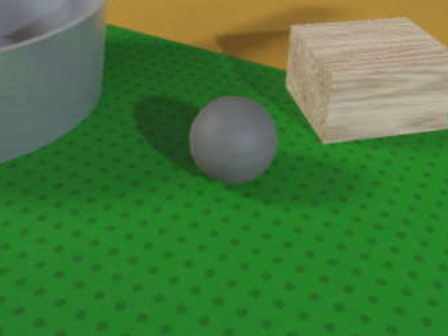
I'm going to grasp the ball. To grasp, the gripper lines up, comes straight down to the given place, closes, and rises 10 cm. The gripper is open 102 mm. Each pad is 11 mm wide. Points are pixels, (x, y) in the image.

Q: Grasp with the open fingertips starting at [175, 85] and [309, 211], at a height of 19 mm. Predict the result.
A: It's held firmly, and lifts cleanly.
